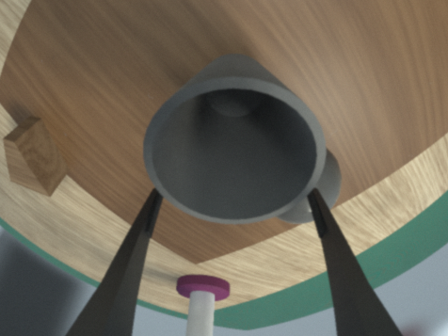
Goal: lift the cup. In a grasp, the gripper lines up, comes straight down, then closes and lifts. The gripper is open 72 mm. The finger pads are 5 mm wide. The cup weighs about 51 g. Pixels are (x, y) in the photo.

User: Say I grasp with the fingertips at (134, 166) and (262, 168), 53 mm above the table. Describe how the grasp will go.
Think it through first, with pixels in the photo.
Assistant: Way in: a finger hits the cup at (271, 215).
Answer: A finger hits the cup on the way in.
